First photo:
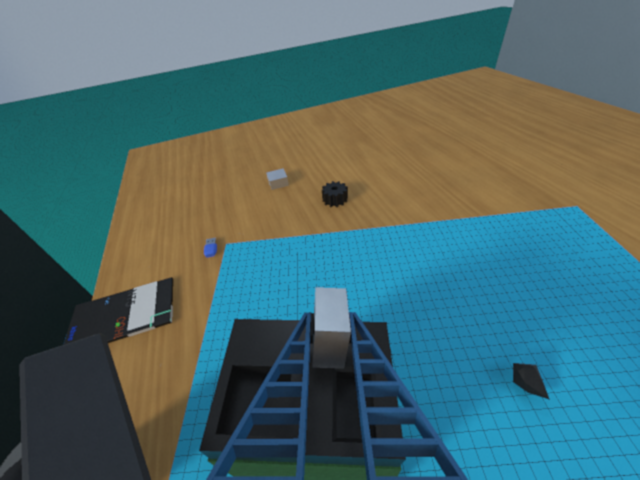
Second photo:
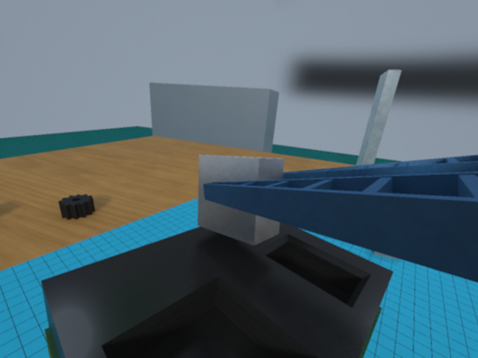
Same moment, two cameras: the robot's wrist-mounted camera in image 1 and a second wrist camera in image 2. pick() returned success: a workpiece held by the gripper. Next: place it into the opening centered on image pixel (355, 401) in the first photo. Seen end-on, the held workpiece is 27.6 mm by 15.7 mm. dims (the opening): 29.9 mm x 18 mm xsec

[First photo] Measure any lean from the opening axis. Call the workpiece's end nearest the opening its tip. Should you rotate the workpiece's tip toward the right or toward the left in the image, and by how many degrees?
Toward the right, 3°
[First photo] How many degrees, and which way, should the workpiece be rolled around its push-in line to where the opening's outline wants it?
2° clockwise.
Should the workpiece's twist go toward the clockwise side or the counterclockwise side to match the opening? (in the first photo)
clockwise
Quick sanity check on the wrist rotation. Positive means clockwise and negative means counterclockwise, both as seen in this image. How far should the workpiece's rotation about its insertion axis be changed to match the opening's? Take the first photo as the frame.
2°
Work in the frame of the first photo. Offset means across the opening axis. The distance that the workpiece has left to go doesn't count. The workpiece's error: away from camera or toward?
Away from the camera.
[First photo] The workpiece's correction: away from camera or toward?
Toward the camera.
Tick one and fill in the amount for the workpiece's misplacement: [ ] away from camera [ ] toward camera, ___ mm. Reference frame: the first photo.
Away from camera, 25 mm
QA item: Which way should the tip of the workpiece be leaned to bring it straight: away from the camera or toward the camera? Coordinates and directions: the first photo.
The tip should be leaned 10° away from the camera.
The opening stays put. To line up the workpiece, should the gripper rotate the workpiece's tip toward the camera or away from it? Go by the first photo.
Rotate the tip 10° away from the camera.
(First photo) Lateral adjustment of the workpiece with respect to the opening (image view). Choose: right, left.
Right
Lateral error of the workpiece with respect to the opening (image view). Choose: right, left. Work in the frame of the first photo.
Left
